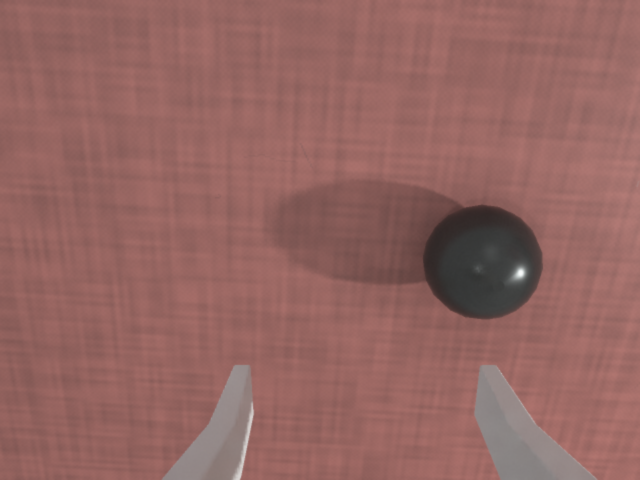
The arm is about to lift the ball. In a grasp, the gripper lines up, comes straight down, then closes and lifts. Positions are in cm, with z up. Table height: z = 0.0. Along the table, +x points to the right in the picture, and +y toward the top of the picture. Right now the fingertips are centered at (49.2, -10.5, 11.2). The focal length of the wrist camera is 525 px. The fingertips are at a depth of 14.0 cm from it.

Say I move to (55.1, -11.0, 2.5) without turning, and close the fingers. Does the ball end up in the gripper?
Yes.

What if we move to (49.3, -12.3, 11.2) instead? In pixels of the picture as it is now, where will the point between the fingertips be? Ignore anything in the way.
(365, 444)

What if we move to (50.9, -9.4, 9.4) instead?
(420, 320)
